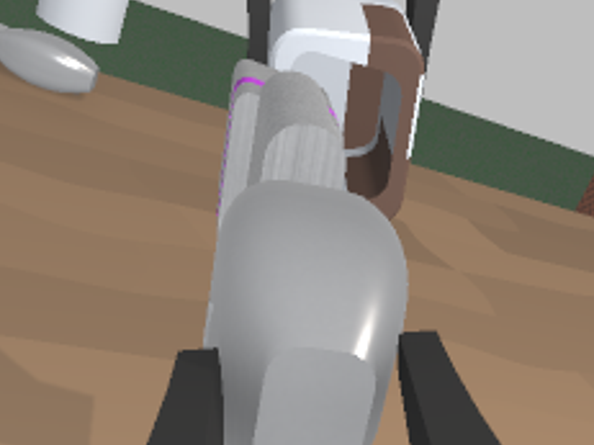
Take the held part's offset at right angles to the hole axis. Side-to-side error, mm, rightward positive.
-13 mm
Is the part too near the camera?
Yes
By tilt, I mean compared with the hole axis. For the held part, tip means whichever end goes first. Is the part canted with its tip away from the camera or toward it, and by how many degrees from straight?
Tip away from the camera, 7°
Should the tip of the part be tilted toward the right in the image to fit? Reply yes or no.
yes
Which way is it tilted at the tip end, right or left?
left
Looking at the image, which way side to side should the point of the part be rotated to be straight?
Right
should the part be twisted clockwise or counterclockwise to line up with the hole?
counterclockwise
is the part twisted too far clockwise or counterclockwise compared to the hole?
clockwise
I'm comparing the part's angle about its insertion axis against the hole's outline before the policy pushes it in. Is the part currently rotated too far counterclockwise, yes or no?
No.
